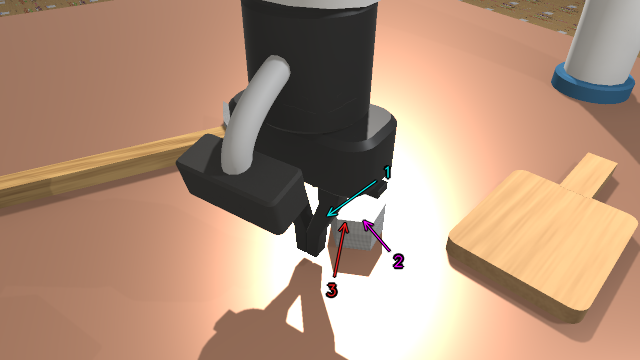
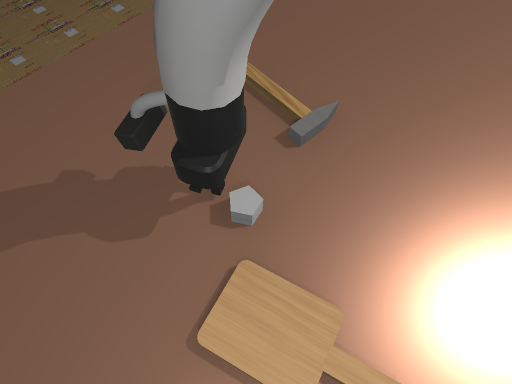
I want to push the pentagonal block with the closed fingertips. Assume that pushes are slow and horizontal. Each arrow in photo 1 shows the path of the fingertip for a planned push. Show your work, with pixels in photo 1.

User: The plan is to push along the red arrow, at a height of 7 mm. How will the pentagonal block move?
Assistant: Center of mass: (356, 219)
Path: (334, 276) to (345, 223)
Looking along the push, its line passes 9 mm left of the center of mass.
Pushing on the left turns it clockwise.
Answer: It slides, and turns clockwise by about 30° (seen from above).
